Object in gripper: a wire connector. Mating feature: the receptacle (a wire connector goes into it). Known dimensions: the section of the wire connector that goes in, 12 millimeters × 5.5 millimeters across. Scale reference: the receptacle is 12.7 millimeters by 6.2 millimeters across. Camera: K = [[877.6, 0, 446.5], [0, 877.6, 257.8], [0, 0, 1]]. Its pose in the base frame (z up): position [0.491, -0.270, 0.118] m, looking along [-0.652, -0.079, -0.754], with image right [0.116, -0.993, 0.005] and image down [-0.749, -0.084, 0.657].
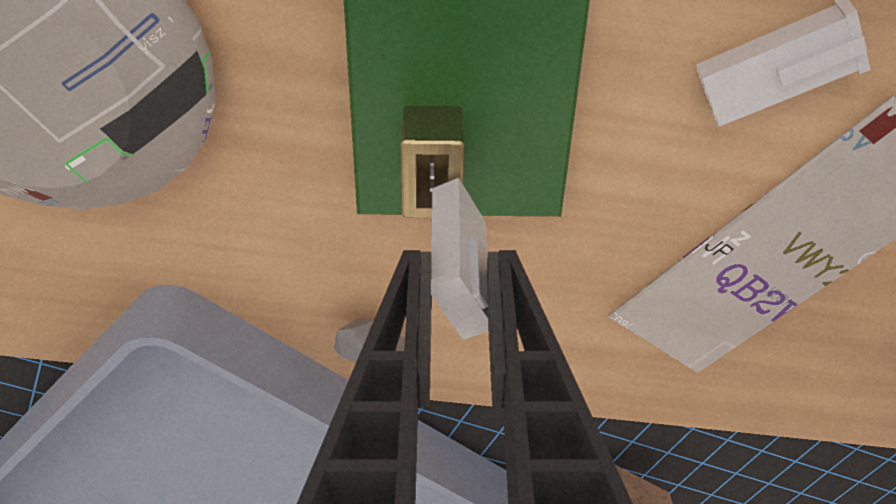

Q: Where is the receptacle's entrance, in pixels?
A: (432, 182)
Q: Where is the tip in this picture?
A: (459, 204)
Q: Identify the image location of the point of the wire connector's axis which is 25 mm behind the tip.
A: (461, 293)
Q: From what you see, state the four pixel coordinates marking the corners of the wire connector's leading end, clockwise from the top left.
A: (432, 187), (458, 176), (485, 221), (460, 231)
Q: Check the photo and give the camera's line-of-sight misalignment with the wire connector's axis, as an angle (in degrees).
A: 37°
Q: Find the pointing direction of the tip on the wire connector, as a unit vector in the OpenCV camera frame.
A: [0.00, -0.65, 0.76]
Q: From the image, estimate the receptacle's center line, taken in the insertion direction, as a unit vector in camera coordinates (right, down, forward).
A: [0.00, -0.66, 0.75]
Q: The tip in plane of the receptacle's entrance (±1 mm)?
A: Yes
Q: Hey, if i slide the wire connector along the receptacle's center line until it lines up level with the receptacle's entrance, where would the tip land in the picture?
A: (459, 203)
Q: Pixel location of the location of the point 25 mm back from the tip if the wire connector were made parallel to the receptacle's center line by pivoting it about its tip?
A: (461, 293)
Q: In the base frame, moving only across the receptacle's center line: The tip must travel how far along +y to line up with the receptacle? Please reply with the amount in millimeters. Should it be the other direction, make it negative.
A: 5.8
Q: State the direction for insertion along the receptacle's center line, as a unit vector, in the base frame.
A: [0.00, 0.00, -1.00]
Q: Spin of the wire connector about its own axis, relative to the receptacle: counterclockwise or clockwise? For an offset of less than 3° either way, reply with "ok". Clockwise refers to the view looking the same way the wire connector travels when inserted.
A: Counterclockwise
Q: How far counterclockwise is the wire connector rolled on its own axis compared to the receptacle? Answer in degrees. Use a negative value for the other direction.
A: 28
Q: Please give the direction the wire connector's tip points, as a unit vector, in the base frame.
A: [0.00, 0.00, -1.00]
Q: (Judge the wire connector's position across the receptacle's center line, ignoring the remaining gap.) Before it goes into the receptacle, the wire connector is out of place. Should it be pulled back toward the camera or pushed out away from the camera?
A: Pulled back
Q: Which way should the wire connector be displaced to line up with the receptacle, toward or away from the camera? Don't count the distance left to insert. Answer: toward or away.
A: toward
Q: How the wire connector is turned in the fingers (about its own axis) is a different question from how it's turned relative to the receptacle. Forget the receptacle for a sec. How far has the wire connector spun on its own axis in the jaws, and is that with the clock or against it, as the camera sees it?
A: 27 degrees against the clock
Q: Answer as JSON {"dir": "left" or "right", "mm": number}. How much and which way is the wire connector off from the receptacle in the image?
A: {"dir": "right", "mm": 5.3}
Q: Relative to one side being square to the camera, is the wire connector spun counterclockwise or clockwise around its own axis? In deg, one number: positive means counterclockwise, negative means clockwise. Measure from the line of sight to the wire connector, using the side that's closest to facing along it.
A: 26
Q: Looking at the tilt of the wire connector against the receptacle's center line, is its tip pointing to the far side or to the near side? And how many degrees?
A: 0°
